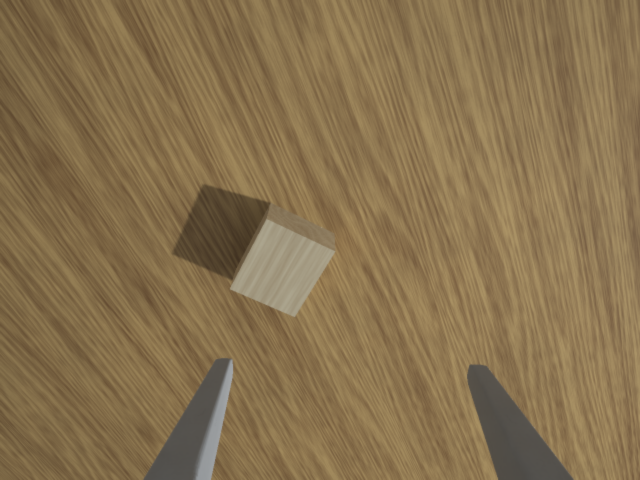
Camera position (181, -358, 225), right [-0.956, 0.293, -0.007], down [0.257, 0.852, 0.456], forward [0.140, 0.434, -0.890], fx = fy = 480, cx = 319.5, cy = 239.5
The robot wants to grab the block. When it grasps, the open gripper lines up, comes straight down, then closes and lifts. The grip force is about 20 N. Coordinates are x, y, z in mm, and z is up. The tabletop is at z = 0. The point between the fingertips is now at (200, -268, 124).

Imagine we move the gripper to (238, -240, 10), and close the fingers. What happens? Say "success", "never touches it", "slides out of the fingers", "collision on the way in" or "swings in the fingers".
success

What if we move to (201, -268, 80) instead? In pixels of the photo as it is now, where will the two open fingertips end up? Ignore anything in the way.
(250, 281) and (431, 286)

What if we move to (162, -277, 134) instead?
(361, 328) and (634, 334)
